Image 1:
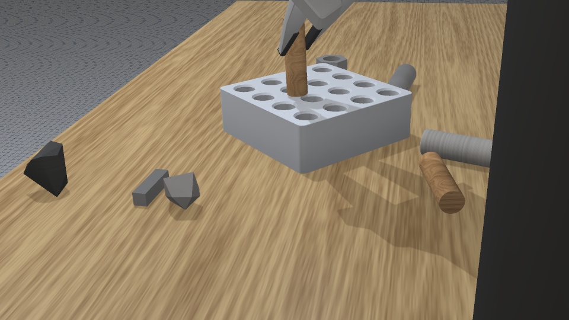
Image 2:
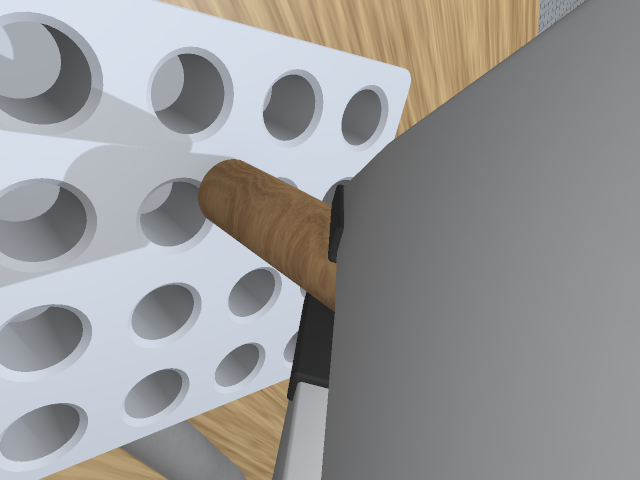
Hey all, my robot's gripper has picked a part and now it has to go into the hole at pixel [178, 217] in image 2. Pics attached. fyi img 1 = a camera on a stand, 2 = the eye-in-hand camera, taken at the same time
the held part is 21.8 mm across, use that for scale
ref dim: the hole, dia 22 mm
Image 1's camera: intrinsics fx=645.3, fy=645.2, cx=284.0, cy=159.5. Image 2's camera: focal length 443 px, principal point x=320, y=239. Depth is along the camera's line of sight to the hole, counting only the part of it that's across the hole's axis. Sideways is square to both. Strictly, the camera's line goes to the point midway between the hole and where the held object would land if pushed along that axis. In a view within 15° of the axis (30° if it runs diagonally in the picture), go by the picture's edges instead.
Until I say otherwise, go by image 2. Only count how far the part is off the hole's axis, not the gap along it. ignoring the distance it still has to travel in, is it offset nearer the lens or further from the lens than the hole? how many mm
further from the lens, 6 mm
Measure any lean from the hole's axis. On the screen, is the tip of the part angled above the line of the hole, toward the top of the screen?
No
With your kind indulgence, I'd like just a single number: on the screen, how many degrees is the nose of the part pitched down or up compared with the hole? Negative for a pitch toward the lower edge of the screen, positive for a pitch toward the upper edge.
-2°
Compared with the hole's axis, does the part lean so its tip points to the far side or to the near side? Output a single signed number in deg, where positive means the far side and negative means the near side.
2
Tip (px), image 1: x=297, y=93
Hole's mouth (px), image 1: x=312, y=97
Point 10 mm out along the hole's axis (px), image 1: x=312, y=88
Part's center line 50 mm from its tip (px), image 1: x=294, y=46
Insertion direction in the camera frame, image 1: [0.03, 0.91, 0.42]
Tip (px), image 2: x=229, y=192
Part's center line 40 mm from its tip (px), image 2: x=310, y=242
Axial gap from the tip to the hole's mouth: 3 mm
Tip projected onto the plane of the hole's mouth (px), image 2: x=224, y=188
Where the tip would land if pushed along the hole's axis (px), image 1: x=297, y=96
